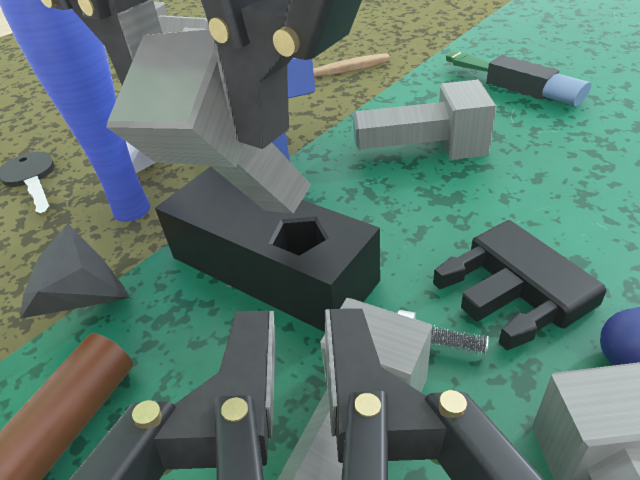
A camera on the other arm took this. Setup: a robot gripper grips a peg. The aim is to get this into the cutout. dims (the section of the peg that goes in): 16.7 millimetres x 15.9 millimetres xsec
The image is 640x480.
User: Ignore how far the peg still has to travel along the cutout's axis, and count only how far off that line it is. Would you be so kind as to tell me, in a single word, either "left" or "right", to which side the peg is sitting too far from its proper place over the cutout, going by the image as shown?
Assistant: left
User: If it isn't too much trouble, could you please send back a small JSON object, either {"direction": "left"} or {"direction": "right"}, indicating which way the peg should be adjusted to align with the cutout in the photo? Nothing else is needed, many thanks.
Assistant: {"direction": "right"}
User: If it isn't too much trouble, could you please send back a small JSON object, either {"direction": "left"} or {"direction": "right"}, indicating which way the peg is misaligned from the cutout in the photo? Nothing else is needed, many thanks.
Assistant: {"direction": "left"}
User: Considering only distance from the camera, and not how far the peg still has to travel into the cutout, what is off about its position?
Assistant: It is too far from the camera
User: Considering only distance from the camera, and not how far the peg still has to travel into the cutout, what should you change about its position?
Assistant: Move it closer to the camera
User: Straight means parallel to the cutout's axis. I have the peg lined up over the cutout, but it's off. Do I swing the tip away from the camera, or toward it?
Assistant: Toward the camera.
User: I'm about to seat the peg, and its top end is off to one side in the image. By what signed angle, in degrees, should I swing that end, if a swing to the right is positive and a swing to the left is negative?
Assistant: 22°
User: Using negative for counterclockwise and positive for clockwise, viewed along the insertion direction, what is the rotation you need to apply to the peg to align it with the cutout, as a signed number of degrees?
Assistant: +12°
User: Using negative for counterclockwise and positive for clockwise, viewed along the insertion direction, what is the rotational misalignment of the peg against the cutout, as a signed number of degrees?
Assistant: -12°
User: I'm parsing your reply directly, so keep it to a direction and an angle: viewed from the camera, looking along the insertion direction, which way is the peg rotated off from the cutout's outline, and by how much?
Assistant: counterclockwise 12°
